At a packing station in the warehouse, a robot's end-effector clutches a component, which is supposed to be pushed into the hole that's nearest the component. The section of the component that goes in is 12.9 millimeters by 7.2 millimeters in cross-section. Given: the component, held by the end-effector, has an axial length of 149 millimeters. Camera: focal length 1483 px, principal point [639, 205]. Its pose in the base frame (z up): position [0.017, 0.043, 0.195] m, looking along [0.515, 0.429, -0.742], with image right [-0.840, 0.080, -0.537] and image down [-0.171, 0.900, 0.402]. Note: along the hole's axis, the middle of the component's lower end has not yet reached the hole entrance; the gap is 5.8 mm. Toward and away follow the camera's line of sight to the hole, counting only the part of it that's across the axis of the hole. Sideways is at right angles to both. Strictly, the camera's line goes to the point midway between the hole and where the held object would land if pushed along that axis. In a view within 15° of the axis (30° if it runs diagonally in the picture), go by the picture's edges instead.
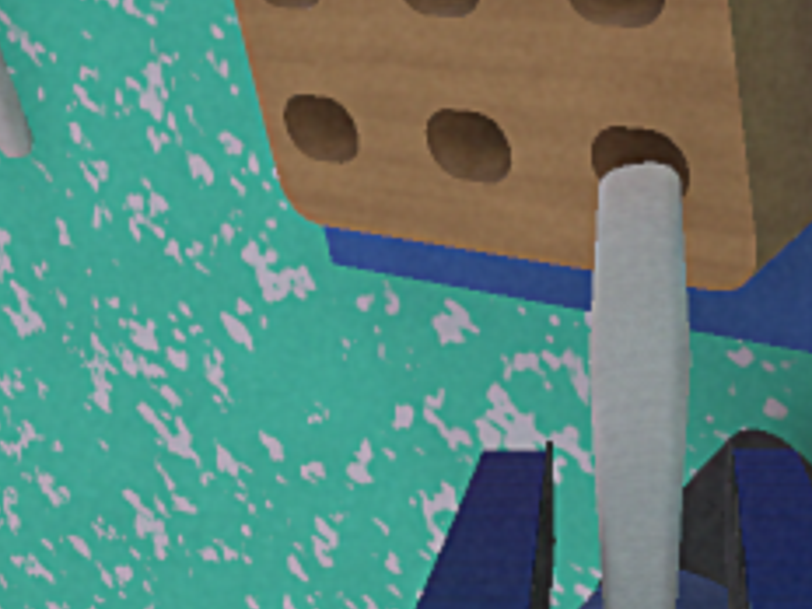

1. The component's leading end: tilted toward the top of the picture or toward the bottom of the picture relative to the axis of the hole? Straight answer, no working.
Up
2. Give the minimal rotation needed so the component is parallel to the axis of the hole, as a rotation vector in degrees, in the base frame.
[1, 33, 0]
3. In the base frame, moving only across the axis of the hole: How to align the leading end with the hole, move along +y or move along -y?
+y
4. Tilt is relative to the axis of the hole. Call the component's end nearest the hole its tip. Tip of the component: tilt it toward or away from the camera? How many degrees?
Toward, 26°
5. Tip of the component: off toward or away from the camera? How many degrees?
Away, 26°
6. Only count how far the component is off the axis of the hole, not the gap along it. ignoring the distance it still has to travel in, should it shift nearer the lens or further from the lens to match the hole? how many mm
further from the lens, 4 mm
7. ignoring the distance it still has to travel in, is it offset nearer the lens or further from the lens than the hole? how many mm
nearer the lens, 4 mm
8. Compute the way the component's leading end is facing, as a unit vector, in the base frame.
[0.54, -0.01, -0.84]
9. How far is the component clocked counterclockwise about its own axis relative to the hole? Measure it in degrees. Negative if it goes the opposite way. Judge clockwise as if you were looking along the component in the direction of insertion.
0
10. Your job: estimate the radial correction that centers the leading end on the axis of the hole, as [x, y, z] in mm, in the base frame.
[3.9, 1.3, 0.0]
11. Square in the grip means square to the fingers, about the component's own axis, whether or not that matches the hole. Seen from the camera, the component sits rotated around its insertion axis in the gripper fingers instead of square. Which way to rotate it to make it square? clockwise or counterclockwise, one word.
clockwise
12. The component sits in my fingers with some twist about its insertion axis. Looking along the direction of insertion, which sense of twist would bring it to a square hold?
Clockwise
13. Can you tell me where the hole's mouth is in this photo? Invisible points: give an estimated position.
[639, 166]
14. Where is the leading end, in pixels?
[639, 176]
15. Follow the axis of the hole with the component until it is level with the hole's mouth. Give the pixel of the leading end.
[658, 163]
